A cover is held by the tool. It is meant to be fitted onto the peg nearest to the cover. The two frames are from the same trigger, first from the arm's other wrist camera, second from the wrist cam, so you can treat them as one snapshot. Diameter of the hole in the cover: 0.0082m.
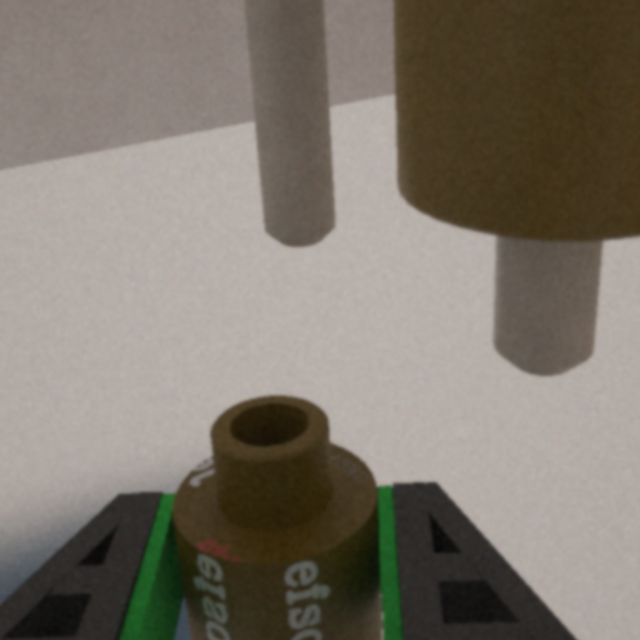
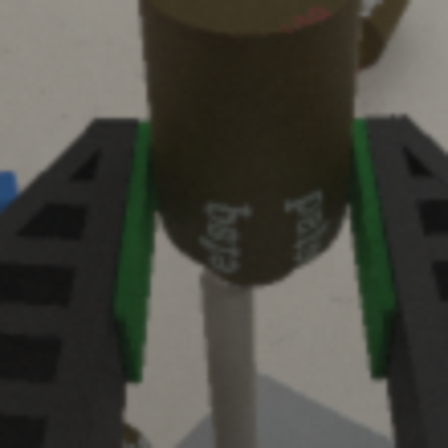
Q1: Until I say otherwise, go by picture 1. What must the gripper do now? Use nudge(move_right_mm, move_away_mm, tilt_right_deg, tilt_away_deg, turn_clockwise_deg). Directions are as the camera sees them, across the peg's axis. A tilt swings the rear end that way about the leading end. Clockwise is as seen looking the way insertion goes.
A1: nudge(4.9, 9.8, 0, 3, 0)
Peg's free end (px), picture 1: [301, 238]
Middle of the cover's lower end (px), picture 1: [269, 424]
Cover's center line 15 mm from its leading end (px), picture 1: [280, 543]
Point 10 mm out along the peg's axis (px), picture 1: [307, 322]
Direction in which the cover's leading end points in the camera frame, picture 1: [-0.04, -0.93, -0.35]
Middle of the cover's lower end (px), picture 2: [253, 249]
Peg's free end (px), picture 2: [226, 271]
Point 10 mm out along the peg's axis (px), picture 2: [224, 224]
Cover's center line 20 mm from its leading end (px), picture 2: [251, 134]
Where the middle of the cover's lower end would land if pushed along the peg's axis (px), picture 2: [254, 327]
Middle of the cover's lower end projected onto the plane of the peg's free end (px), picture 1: [255, 282]

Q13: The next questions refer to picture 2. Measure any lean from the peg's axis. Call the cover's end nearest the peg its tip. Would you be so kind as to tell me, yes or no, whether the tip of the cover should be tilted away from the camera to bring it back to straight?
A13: No

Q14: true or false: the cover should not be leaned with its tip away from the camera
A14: true
